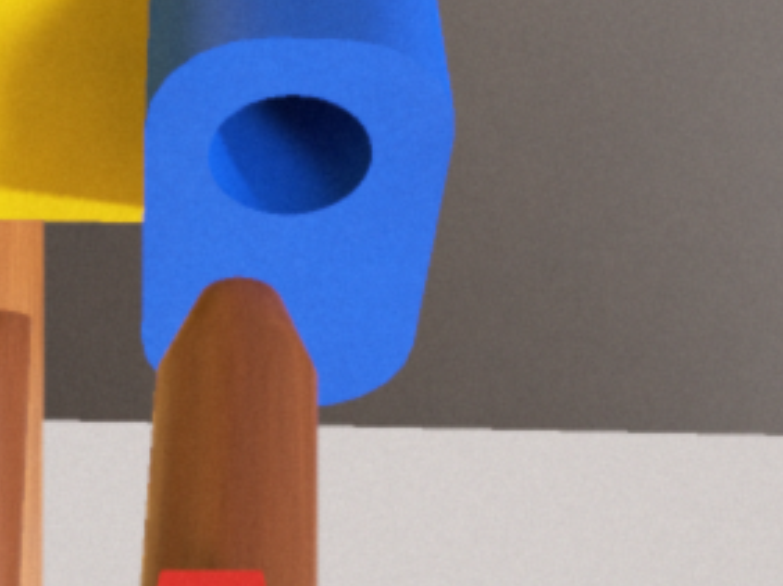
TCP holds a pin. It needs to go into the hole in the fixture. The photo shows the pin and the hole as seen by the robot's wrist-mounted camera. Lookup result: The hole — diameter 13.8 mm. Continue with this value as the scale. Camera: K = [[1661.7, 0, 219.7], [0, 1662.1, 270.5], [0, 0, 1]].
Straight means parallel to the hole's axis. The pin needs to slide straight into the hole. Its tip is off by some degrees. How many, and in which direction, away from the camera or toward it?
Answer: 3 degrees, toward the camera.

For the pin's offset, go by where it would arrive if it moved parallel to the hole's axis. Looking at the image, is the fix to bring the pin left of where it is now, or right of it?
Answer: The fix is to bring it right.

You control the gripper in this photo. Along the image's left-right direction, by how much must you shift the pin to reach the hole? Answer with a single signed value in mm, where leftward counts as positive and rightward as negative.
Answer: -4.4 mm

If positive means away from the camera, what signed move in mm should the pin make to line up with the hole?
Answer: +2.6 mm

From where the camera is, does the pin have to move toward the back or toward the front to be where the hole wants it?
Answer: back

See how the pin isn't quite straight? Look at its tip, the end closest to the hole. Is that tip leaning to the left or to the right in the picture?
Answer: Right

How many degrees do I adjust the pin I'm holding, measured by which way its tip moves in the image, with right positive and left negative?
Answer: -3°

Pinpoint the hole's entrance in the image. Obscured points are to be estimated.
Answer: (290, 157)

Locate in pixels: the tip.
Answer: (240, 303)

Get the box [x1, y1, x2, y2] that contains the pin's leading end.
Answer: [197, 276, 282, 329]

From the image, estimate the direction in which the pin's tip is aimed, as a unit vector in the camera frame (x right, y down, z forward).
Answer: [0.04, -0.77, 0.63]

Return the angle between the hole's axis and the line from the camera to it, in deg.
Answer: 43°

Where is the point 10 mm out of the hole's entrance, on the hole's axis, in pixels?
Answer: (294, 243)

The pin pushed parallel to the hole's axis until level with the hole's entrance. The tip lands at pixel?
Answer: (236, 136)

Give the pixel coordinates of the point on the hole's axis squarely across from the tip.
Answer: (298, 324)

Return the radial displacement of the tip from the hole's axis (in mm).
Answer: 5.1 mm
